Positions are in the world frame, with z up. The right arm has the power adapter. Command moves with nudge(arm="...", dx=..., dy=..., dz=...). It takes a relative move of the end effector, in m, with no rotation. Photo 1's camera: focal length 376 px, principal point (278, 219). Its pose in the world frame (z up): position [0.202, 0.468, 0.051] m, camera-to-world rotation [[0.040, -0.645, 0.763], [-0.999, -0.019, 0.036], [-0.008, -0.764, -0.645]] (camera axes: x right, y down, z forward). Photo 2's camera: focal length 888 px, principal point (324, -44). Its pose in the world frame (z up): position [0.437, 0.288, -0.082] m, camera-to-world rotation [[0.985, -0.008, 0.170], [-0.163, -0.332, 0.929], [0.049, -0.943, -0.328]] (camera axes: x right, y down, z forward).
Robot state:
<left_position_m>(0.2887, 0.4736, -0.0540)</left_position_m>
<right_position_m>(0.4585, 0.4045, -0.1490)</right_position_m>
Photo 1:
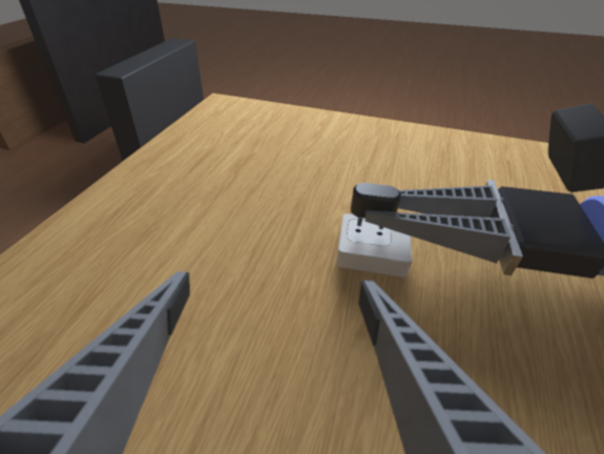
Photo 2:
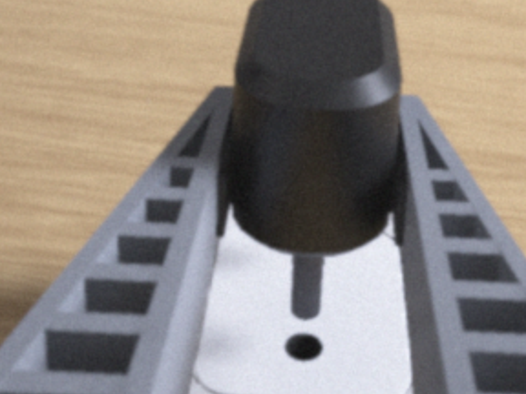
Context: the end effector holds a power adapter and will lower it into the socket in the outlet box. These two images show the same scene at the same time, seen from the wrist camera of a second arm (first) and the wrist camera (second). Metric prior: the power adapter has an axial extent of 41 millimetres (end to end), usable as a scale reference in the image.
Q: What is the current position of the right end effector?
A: (0.4585, 0.4045, -0.1490)
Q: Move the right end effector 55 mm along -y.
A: nudge(arm="right", dx=0.0000, dy=-0.0550, dz=0.0000)
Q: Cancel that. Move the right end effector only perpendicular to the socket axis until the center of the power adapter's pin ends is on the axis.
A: nudge(arm="right", dx=0.0000, dy=0.0000, dz=0.0000)
